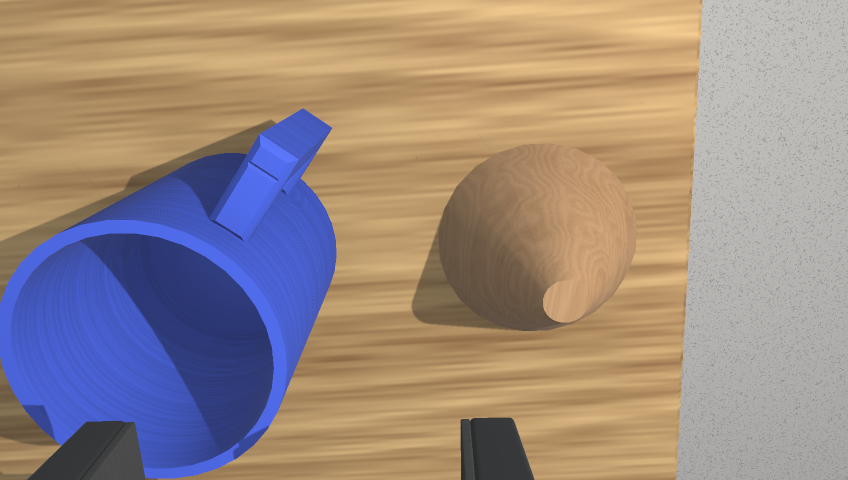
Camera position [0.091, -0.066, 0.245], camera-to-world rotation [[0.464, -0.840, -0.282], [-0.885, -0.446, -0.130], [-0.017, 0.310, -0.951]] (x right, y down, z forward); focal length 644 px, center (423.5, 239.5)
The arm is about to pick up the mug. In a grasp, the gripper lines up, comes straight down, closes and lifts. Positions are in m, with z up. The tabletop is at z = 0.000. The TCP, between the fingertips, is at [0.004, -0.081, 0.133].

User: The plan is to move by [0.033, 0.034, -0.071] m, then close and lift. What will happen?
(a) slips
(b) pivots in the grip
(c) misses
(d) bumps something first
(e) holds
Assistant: d
